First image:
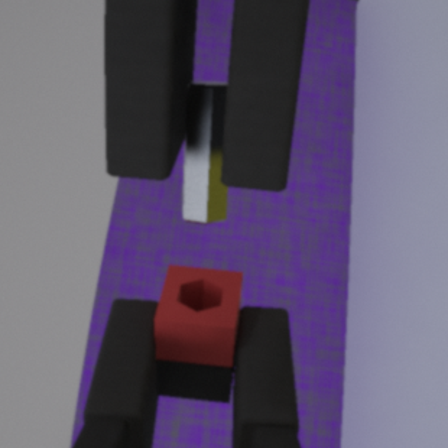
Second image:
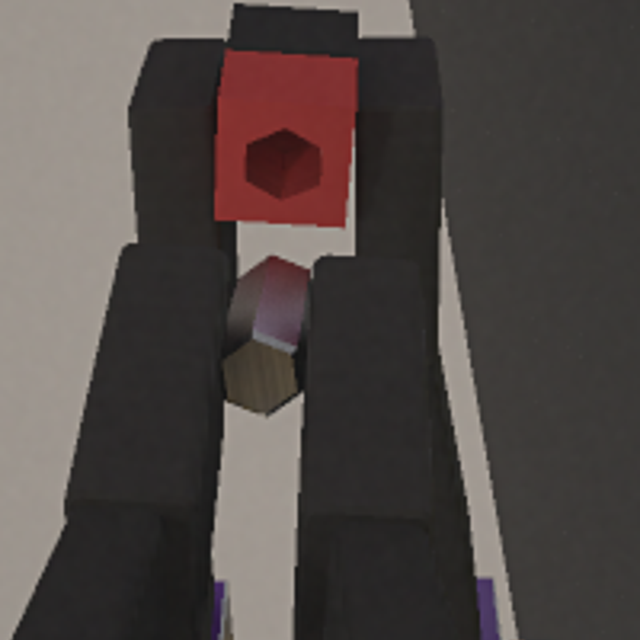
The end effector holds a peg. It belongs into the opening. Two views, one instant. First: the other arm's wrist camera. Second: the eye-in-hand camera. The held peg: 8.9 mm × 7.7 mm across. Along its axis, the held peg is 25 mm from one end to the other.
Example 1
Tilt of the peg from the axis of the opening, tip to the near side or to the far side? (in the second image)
Far side
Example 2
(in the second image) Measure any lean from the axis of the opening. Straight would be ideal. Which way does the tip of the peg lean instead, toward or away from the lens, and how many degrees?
Away from the lens, 20°
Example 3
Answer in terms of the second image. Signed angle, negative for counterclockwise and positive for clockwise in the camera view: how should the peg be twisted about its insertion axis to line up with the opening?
12°
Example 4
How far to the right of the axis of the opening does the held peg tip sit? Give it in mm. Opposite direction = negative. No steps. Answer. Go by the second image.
1
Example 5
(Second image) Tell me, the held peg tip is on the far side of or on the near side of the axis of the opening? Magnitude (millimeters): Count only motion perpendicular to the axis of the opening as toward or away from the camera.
Far side, 2 mm
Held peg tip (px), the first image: x=203, y=218
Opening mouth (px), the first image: x=200, y=294
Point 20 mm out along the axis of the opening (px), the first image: x=202, y=214
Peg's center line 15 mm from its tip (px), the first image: x=207, y=137
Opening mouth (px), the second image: x=283, y=165
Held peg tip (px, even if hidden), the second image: x=277, y=291
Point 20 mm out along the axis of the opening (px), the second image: x=274, y=270
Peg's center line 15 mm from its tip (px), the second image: x=267, y=340
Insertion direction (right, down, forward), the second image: [-0.05, -0.64, 0.76]
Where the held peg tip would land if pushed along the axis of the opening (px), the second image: x=286, y=181
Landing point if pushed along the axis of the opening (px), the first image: x=201, y=302
